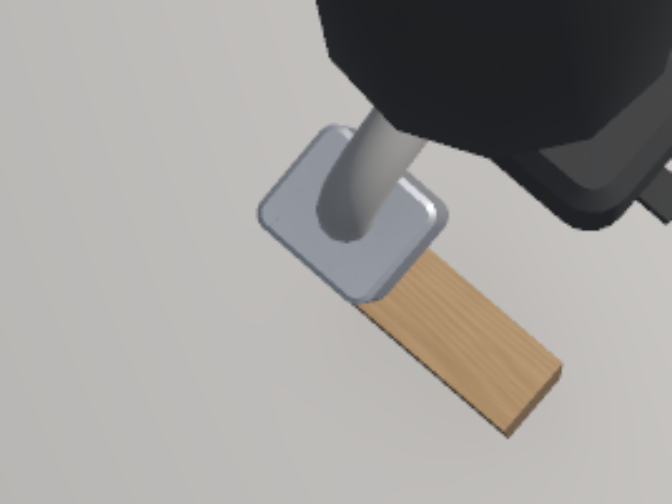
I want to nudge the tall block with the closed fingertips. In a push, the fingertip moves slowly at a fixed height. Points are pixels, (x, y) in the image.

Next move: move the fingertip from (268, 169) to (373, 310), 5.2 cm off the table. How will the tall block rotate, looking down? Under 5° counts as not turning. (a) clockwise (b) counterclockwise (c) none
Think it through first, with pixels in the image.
In the image, it goes mostly down.
The center of mass is at (444, 326). Projected to the push's height, it's at (442, 322).
The push's line passes left of the center of mass.
Pushing down, left of the center of mass, turns it counterclockwise.
Answer: b
